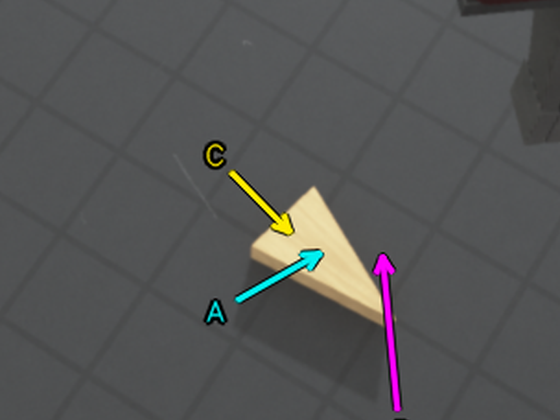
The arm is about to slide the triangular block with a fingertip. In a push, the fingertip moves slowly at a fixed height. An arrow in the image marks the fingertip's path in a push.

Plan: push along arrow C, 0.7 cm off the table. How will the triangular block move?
It slides along with almost no turn.
